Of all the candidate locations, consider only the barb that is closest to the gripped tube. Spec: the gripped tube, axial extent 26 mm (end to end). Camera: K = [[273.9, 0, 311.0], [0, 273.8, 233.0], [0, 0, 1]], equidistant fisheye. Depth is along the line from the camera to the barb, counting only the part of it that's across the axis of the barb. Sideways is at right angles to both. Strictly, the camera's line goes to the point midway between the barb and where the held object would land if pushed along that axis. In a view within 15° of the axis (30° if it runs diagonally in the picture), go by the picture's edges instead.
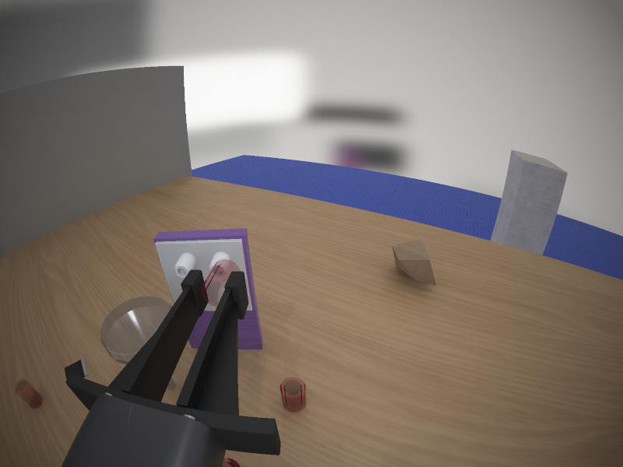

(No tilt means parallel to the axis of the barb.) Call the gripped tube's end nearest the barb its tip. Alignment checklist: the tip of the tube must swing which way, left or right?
left
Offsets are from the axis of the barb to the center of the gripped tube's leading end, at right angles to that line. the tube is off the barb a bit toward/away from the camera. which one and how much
toward, 3.5 mm
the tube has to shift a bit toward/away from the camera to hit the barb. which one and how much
away, 3.5 mm
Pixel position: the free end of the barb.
(217, 271)
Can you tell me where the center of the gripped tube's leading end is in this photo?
(227, 271)
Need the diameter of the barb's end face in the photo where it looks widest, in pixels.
15
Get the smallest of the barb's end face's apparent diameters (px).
12
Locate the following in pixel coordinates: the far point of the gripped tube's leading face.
(223, 281)
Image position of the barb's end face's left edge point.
(210, 269)
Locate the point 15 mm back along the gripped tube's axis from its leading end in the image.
(220, 283)
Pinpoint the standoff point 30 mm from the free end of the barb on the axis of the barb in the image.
(207, 300)
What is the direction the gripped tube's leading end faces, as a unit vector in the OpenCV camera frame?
[0.00, -0.40, 0.92]
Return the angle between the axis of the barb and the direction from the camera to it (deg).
37
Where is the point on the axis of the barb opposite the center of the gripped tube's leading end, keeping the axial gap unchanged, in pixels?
(217, 272)
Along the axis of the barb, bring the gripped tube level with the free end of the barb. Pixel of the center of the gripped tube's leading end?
(227, 270)
